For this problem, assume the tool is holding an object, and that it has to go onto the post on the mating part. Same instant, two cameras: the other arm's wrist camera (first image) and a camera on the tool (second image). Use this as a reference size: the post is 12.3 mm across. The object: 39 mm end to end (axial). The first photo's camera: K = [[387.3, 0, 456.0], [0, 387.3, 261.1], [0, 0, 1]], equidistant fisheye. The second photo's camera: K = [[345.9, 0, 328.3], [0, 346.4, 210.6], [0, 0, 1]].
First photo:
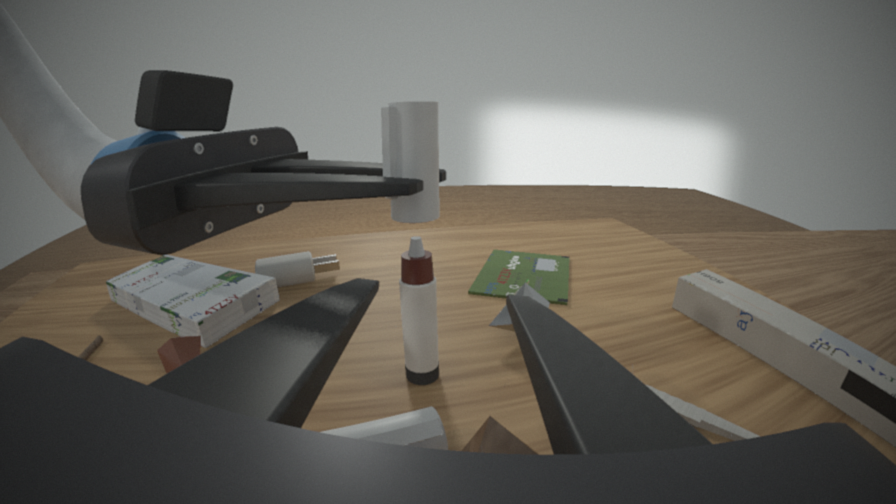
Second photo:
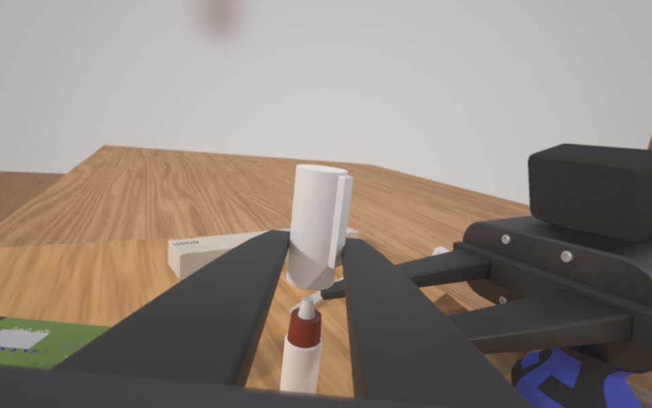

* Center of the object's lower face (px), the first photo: [415, 217]
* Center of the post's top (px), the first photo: [415, 237]
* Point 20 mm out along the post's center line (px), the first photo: [414, 181]
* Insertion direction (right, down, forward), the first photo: [0.00, 0.94, 0.35]
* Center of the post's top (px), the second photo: [308, 299]
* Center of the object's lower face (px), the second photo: [310, 279]
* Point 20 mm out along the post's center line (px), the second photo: [314, 246]
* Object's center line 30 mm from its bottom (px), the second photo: [319, 196]
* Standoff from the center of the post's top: 7.4 mm
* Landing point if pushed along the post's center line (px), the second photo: [308, 299]
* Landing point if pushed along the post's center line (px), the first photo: [416, 237]
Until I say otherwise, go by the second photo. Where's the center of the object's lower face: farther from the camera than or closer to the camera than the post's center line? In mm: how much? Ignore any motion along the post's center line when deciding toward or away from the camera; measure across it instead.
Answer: 0.0 mm
